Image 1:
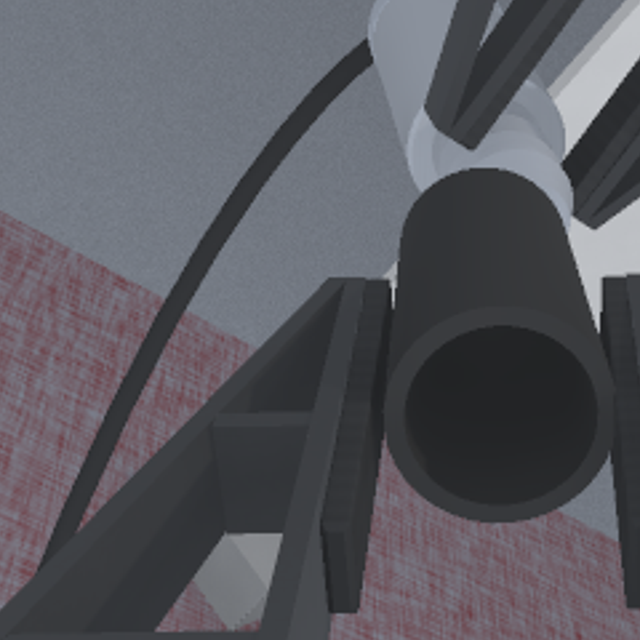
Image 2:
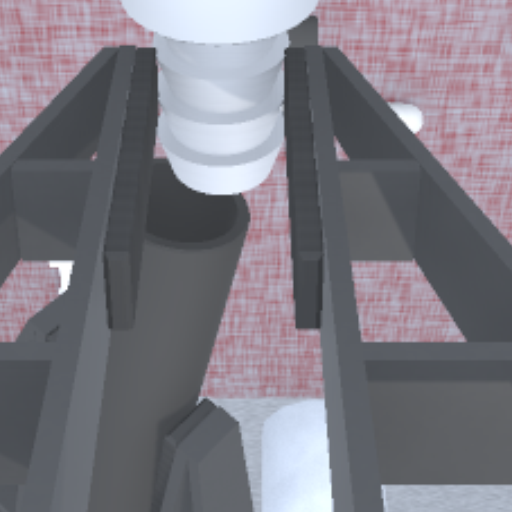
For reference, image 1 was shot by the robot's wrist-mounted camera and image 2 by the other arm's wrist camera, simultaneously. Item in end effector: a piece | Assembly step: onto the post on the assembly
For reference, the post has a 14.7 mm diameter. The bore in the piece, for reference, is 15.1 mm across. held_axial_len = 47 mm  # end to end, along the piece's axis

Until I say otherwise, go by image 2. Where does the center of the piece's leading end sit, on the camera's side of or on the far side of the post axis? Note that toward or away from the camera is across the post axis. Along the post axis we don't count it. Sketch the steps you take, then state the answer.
Image 2: leading end at (176, 201), post at (222, 162)
Image 1: leading end at (483, 248), post at (522, 225)
Let g be the gap along the axis, d the offset away from image 2's camera, and s the offset to the right in image 2
s ≈ -5.5 mm
In image 2 it looks 4.6 mm out along the axis: 0.78 g - 0.63 d - 0.02 s = 4.6
In image 1 it looks -4.8 mm across the axis (right is positive): -0.88 d + 0.47 s = -4.8
Solving: g = 7.8 mm, d = 2.5 mm
Final answer: far side
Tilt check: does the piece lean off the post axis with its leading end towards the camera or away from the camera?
away
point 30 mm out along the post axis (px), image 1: (582, 361)
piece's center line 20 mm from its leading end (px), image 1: (489, 306)
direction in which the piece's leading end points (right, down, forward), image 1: [-0.08, -0.29, 0.95]
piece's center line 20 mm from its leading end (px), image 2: (145, 324)
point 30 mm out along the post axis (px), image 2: (225, 344)
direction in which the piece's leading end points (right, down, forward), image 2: [0.23, -0.84, -0.49]
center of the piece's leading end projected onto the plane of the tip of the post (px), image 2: (174, 150)
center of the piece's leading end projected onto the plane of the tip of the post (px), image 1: (472, 217)
